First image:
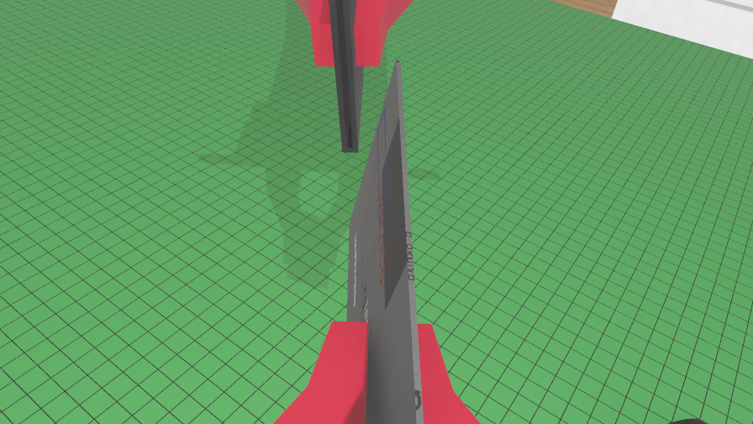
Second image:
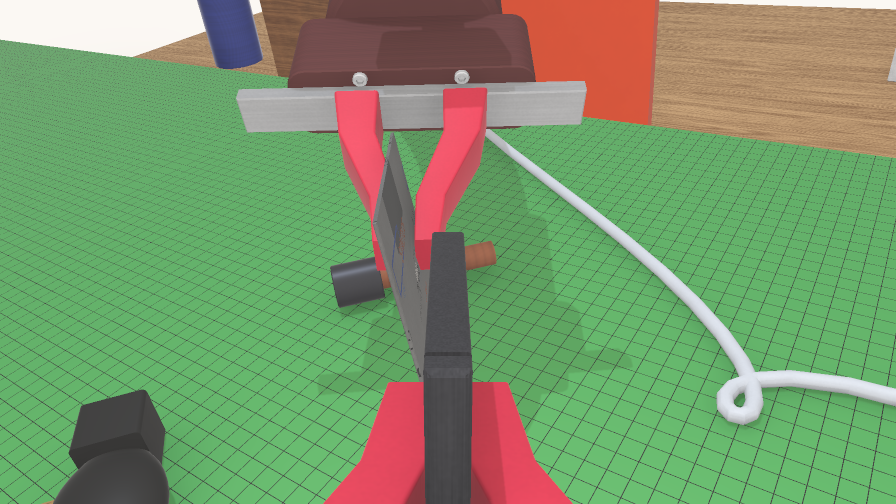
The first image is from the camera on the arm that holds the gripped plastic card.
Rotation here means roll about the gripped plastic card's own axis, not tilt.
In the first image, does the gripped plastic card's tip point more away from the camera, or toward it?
Away
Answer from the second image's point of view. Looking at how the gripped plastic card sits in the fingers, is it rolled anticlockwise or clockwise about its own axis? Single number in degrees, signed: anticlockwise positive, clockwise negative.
12
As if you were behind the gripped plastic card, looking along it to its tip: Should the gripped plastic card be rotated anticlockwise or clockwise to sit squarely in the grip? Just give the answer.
Anticlockwise
